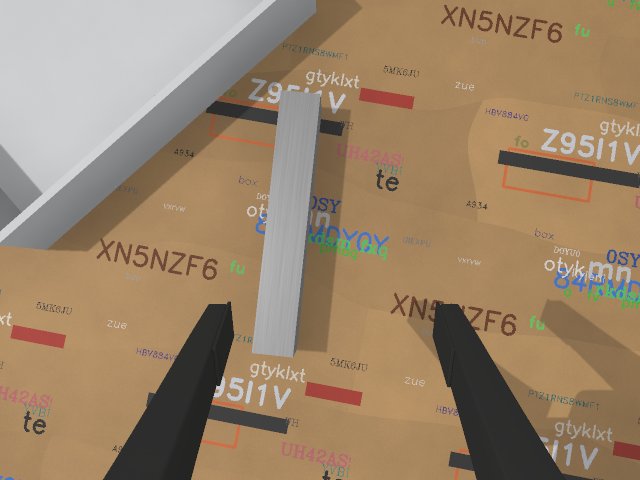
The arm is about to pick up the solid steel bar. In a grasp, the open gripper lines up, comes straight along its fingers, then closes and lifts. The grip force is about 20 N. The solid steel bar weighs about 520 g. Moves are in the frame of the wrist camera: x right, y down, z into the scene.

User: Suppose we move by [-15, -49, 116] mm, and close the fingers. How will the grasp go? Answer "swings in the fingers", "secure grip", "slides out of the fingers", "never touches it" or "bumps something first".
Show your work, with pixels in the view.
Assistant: Open fingertips: [241, 191] and [355, 191]
Their height above the table: 9 mm
Way in: clear.
The fingers overlap it by 23 mm from their tips.
Width at the pads: 21 mm
Once gripped, the pads press on it about 5° from head-on.
Weight: about 520 g
Center of mass: [289, 224]
The pads can hold that.
Answer: secure grip

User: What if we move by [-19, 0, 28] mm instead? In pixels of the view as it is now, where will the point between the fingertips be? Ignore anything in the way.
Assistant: [276, 306]

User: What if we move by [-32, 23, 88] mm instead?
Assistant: [259, 339]

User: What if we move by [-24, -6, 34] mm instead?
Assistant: [265, 287]

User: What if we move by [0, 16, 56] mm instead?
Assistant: [329, 335]
